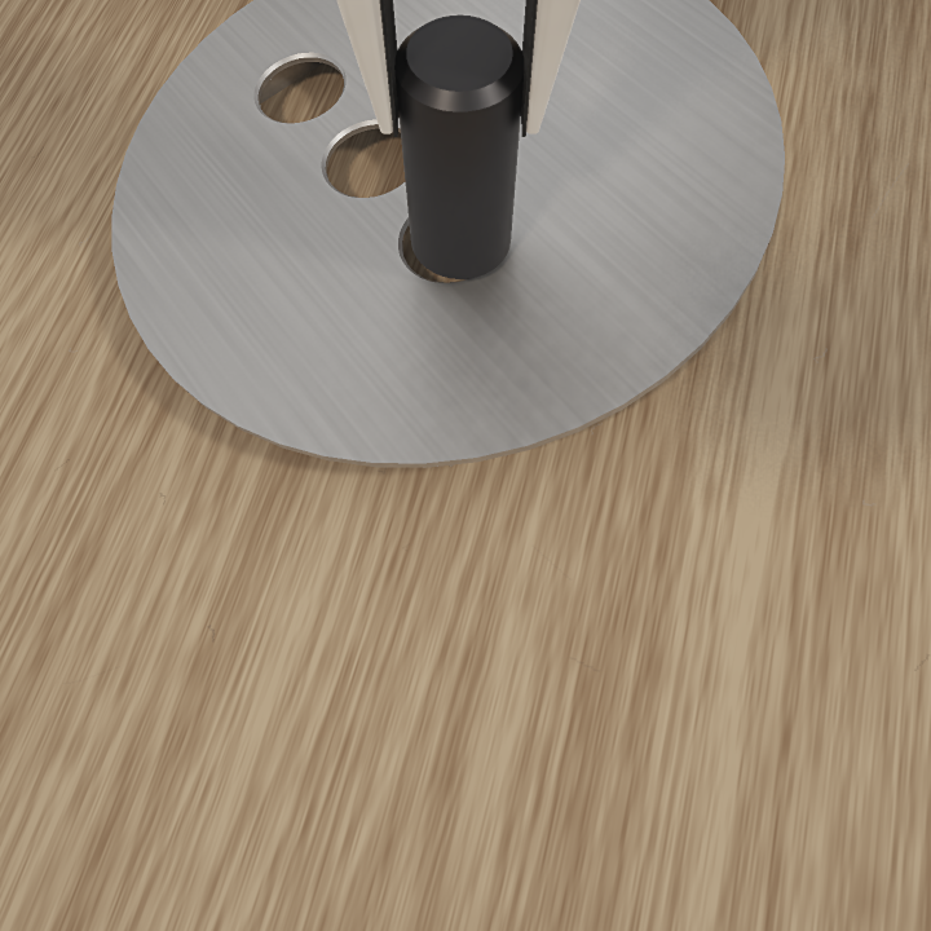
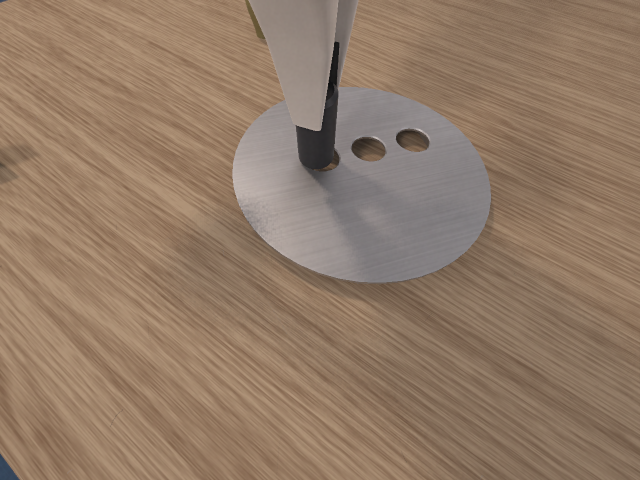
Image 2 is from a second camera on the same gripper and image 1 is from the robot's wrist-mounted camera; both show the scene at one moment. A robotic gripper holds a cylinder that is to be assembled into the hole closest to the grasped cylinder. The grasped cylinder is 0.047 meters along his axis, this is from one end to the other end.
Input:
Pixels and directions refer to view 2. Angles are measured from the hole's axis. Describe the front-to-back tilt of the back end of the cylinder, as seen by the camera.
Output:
Leaning toward the camera
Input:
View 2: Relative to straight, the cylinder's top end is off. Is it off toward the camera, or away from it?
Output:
toward
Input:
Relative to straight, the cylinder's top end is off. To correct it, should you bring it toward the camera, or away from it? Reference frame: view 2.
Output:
away
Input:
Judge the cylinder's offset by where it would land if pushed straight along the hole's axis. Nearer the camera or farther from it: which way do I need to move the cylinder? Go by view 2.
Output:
Farther from it.
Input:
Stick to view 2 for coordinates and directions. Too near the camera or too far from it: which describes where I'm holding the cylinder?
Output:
Too near the camera.
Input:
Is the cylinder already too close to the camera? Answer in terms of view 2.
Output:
Yes
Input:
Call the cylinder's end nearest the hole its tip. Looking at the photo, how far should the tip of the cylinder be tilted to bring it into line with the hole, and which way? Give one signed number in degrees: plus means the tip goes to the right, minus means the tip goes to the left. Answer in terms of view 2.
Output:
-2°
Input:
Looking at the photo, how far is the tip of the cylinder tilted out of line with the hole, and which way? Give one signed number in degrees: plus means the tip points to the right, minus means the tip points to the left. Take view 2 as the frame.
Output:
2°
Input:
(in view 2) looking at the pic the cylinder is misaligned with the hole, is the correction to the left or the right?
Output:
to the right
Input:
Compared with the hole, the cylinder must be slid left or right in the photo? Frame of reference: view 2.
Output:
Right
